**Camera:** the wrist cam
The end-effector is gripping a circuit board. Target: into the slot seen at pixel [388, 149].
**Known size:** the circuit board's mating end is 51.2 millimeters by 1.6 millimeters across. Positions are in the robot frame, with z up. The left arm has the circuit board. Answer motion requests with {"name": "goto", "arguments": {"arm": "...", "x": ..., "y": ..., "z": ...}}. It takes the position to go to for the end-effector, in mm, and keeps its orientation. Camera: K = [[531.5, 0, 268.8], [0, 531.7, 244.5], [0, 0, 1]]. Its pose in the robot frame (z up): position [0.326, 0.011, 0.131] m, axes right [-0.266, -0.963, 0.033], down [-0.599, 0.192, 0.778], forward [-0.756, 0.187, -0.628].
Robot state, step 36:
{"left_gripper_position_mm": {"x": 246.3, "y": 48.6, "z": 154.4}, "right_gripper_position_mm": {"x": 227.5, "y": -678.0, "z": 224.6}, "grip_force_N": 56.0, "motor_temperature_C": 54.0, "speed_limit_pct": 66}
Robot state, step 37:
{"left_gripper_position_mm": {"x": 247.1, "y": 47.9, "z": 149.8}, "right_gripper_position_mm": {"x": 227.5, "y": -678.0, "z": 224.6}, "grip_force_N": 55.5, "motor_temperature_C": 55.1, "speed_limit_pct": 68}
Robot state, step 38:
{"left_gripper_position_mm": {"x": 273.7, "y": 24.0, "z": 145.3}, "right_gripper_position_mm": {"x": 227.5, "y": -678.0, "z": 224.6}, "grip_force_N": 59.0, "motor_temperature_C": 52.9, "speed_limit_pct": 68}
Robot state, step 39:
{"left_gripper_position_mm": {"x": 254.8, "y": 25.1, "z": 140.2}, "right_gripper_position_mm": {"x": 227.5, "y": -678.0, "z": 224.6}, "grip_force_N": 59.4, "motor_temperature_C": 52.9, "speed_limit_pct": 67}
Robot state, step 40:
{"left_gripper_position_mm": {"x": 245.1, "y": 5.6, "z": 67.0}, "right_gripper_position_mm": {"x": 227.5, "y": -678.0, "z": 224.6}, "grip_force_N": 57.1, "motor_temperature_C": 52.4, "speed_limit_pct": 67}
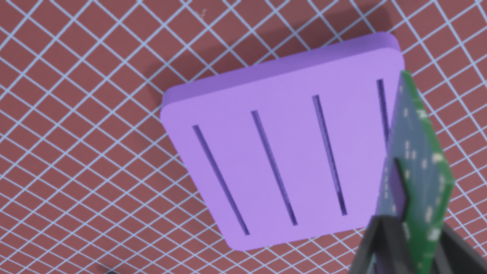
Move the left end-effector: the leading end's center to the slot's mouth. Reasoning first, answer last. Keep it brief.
Now at {"x": 245.1, "y": 5.6, "z": 67.0}
Move by {"x": -29.4, "y": -5.4, "z": -41.1}
x: 245.1 - 29.4 = 215.7
y: 5.6 - 5.4 = 0.2
z: 67.0 - 41.1 = 25.9
=> {"name": "goto", "arguments": {"arm": "left", "x": 215.7, "y": 0.2, "z": 25.9}}
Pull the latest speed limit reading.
67%
